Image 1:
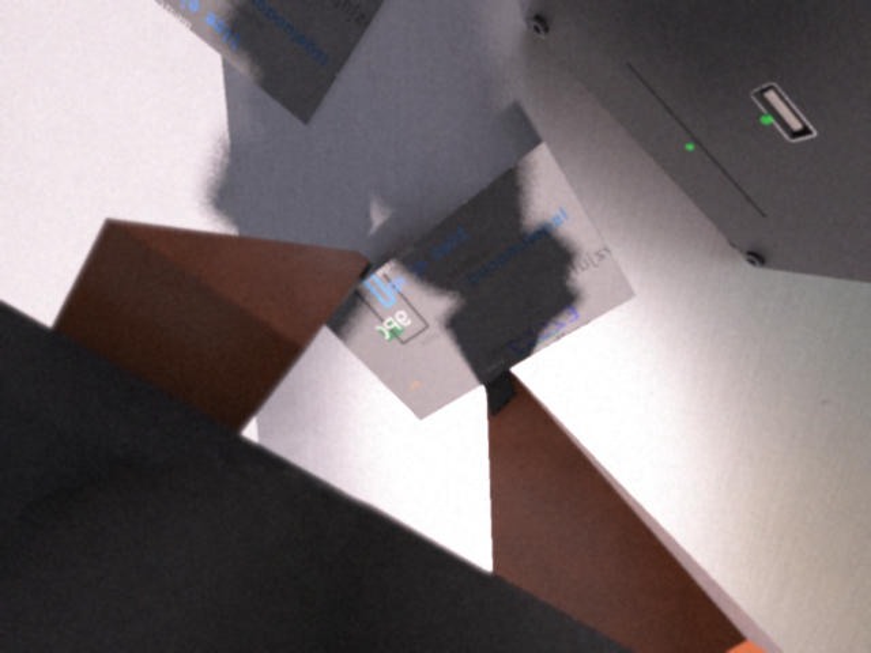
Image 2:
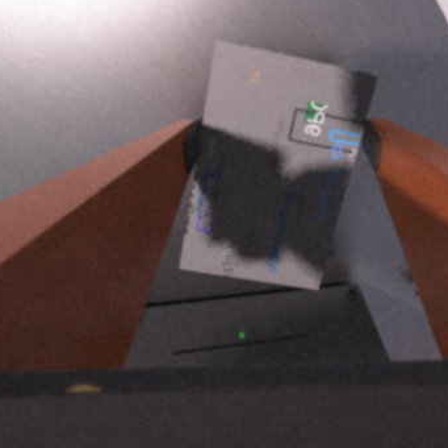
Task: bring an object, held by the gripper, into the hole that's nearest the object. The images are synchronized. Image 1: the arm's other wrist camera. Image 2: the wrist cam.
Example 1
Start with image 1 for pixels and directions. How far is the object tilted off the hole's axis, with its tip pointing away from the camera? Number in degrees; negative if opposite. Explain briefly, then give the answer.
If it were straight, the object would be seen about 77° from end-on
It's seen about 81° from end-on
Its back end leans 81 - 77 = 4° away from the camera, so its tip points towards the camera
=> -4
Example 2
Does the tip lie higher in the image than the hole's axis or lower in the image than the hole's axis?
Higher
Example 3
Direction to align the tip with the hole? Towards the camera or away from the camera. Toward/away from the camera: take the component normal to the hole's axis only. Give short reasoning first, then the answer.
Image 1: tip at (593, 224), hole at (698, 143)
Image 2: tip at (250, 279), hole at (242, 343)
Let g be the gap along the axis, d the offset away from image 1's camera, and s the offset downward in image 1
s ≈ -4.3 mm
In image 1 it looks 28.3 mm out along the axis: 0.89 g + 0.46 d + 0.01 s = 28.3
In image 2 it looks 20.8 mm out along the axis: 0.57 g + 0.78 d - 0.24 s = 20.8
Solving: g = 30.1 mm, d = 3.3 mm
=> Towards
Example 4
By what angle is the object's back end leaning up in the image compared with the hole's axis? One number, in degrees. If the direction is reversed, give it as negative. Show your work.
Tip at (593, 224)
50 mm back along its center line: (453, 318)
If it were straight, that would be at (472, 345)
The difference has a component of 33.3 px up in the image
At about 3.12 px/mm, that's 33.3 / 3.12 = 10.7 mm
Its back end leans asin(10.7 / 50) = 12° that way, so its tip points down in the image
=> 12
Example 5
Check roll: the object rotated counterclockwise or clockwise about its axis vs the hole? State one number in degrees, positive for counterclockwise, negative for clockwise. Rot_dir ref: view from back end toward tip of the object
-8
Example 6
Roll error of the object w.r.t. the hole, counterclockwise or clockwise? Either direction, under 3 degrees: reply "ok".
Clockwise
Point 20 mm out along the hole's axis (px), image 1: (637, 203)
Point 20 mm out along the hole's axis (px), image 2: (241, 308)
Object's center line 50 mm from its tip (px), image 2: (276, 159)
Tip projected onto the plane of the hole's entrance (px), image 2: (250, 333)
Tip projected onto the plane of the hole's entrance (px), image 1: (680, 137)
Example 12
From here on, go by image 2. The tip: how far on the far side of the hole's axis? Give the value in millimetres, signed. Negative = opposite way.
4.2
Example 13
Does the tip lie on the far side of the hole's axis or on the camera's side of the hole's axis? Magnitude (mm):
Far side, 4.2 mm
